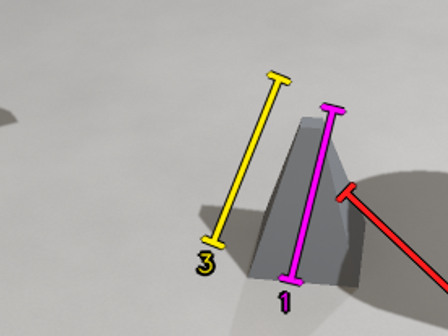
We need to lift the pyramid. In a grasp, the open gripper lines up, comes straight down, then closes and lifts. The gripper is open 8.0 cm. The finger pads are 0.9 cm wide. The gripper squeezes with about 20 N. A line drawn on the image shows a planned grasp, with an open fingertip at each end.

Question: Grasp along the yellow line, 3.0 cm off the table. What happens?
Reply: The fingers miss it, and close on air.
